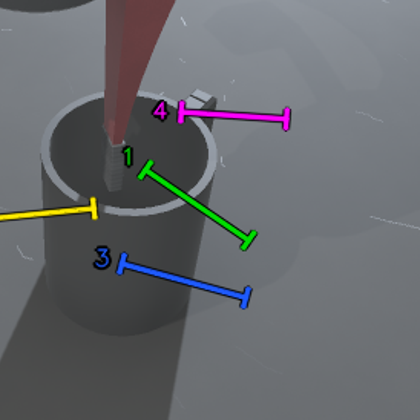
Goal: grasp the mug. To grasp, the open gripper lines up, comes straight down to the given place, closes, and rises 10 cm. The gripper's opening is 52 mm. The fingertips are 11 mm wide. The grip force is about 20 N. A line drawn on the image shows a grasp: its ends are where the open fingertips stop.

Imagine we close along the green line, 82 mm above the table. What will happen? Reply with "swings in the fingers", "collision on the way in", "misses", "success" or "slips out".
success
